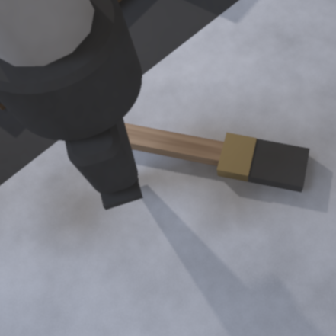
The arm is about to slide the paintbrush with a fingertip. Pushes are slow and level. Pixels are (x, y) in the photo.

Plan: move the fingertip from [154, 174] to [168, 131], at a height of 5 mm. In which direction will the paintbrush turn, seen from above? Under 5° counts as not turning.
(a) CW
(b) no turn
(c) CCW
a
